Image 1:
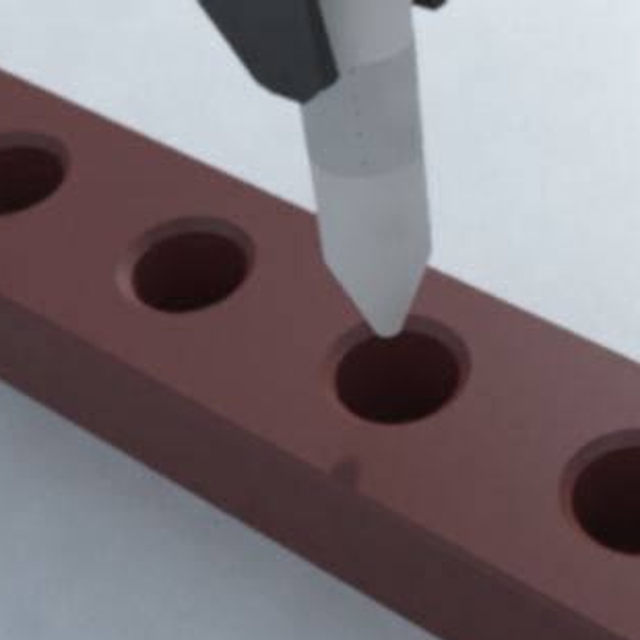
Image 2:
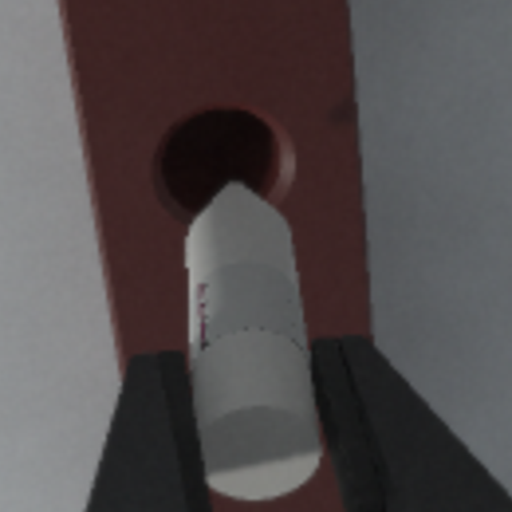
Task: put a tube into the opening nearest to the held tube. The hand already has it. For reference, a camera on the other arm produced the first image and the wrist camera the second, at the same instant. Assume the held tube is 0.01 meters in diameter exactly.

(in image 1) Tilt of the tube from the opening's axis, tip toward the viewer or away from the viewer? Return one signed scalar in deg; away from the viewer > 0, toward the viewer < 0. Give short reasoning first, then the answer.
Tip at (388, 327)
30 mm back along its center line: (350, 28)
If it were straight, that would be at (344, 55)
The difference has a component of 29.8 px away from the viewer
At about 7.52 px/mm, that's 29.8 / 7.52 = 4.0 mm
Its rear end leans asin(4.0 / 30) = 8° that way, so its tip points toward the viewer
=> -8
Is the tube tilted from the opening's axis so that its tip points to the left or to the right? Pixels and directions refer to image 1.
left
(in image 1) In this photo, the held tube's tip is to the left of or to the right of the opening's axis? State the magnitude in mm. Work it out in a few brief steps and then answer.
Tip at (388, 327), opening at (395, 368)
Gap along the axis ≈ 6.0 mm
Pushed straight in, it lands at (394, 370)
Its miss has a component of 0.9 px to the left
Scale that way ≈ 9.98 px/mm
Offset = 0.9 / 9.98 = 0.1 mm
=> left, 0.1 mm
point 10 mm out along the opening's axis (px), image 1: (383, 295)
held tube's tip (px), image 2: (234, 193)
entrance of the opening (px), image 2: (223, 168)
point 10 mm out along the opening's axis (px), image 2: (238, 212)
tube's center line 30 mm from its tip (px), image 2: (251, 381)
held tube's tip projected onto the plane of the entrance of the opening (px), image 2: (225, 167)
